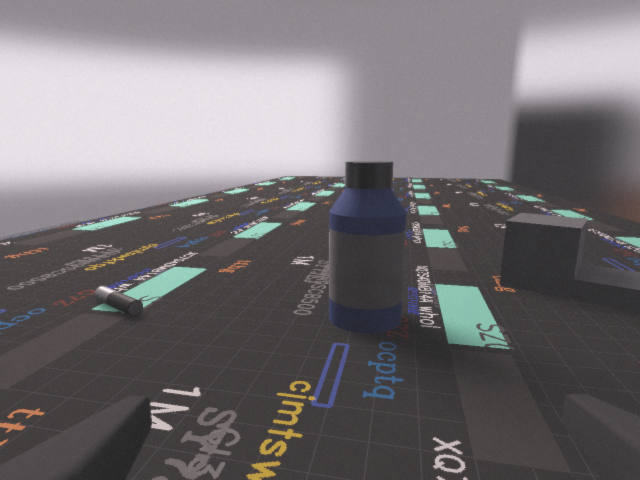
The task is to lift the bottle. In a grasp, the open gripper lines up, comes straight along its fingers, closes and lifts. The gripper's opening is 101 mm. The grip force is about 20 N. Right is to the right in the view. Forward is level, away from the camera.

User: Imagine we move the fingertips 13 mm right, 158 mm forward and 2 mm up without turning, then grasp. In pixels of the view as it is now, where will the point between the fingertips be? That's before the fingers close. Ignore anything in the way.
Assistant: (354, 246)

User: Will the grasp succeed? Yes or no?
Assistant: Yes
